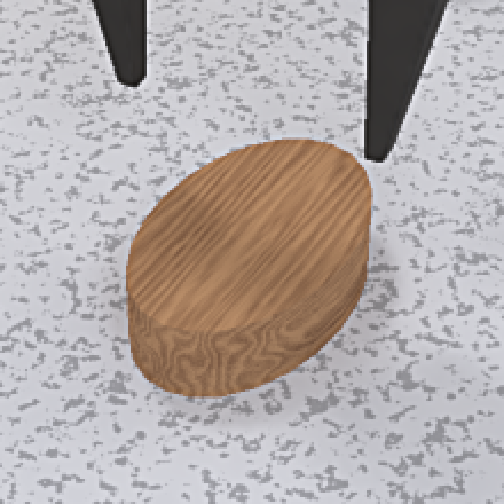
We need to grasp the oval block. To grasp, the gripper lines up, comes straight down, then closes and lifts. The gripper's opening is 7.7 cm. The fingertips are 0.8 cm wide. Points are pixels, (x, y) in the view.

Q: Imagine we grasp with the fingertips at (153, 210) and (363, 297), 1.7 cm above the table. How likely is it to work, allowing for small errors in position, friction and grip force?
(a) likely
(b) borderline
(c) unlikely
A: a
